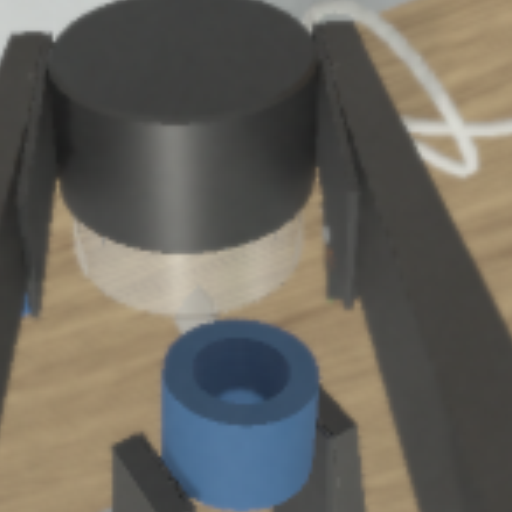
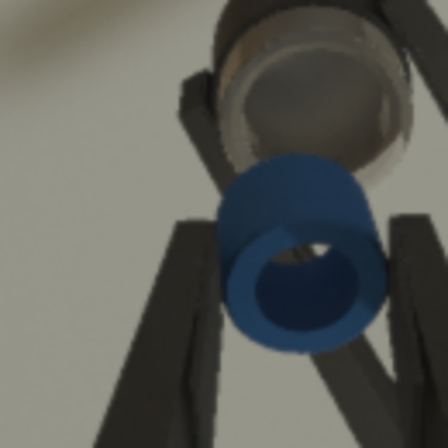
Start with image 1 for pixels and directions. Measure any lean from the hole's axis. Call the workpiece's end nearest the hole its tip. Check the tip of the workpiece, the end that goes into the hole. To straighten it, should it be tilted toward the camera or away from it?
Toward the camera

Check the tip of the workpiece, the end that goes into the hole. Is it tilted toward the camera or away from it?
Away from it

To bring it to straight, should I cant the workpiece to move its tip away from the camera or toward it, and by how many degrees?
Tip toward the camera, 3°

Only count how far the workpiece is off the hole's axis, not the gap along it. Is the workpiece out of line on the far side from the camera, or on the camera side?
On the camera side, 2.4 mm.

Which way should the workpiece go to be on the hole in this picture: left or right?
left

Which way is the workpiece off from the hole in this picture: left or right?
right

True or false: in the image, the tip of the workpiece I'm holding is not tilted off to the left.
True

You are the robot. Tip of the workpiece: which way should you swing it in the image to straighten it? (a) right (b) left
b

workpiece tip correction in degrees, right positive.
-3
